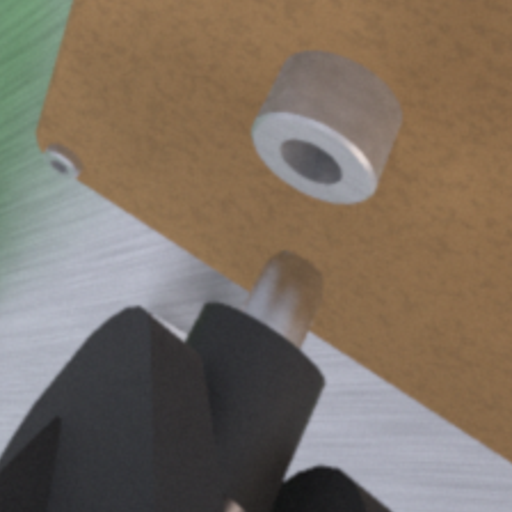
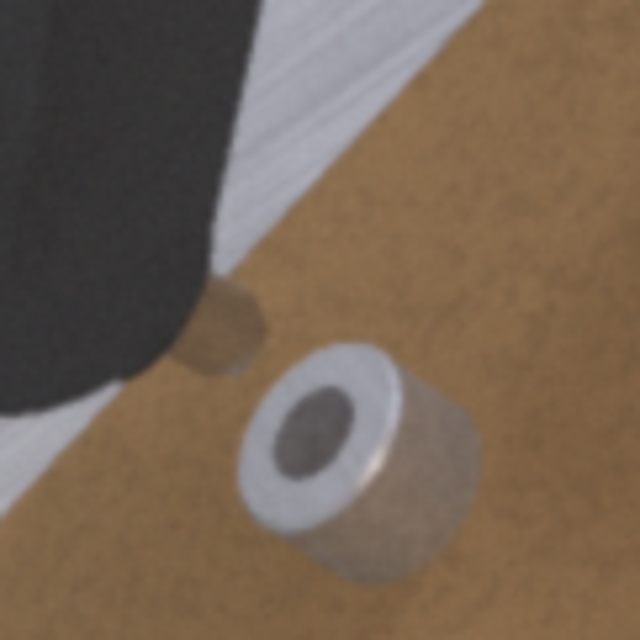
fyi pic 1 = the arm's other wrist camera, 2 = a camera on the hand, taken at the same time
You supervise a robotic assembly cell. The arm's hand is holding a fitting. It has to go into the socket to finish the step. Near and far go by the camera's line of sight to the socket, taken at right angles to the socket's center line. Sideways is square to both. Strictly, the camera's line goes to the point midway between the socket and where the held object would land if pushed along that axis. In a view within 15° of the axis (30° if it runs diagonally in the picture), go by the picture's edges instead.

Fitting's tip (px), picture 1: [301, 265]
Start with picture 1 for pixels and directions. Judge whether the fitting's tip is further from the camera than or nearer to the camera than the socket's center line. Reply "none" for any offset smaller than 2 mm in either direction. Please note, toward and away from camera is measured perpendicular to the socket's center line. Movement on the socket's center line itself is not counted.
Nearer
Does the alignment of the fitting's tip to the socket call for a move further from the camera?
Yes
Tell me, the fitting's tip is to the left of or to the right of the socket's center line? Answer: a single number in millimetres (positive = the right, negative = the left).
+2.8
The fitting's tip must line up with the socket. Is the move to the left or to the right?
Left
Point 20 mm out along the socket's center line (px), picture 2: [75, 272]
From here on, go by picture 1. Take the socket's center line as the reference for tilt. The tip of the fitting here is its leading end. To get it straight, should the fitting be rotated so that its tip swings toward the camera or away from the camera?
Away from the camera
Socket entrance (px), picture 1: [310, 162]
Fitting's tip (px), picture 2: [242, 341]
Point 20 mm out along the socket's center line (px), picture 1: [216, 370]
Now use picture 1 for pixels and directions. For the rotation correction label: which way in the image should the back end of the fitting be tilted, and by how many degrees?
Right, 3°
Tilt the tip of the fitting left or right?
Left
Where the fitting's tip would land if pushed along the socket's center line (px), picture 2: [360, 422]
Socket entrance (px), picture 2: [312, 432]
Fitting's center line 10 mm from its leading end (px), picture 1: [244, 382]
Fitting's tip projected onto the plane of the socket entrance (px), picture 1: [343, 164]
